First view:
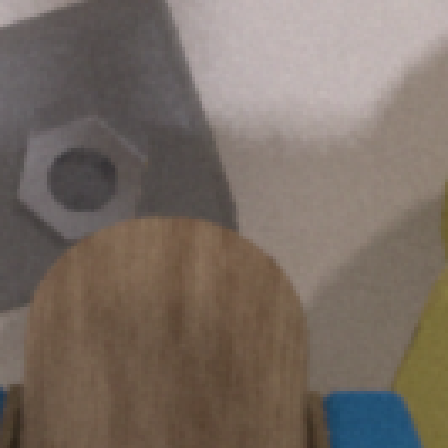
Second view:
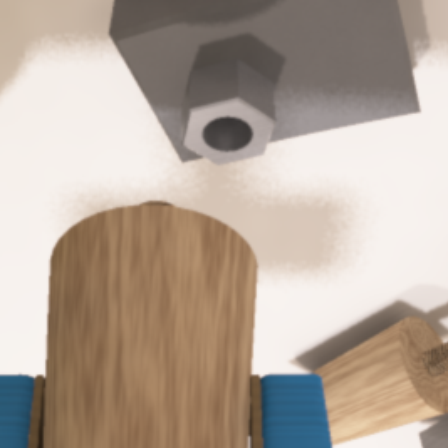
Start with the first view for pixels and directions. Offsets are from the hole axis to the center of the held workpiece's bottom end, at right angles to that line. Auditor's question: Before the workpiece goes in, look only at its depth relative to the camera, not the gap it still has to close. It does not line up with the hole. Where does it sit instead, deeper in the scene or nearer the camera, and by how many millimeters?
Deeper in the scene, 4.0 mm
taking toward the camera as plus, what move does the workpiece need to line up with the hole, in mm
+4.0 mm
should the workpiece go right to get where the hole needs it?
no
